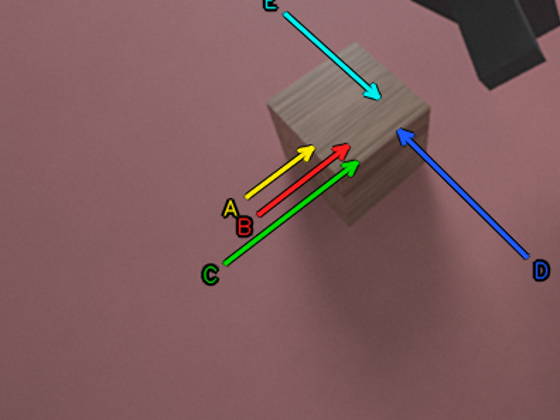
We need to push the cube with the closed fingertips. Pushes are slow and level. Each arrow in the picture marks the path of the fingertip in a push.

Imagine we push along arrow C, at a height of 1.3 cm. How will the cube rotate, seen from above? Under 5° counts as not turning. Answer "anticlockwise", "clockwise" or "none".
anticlockwise
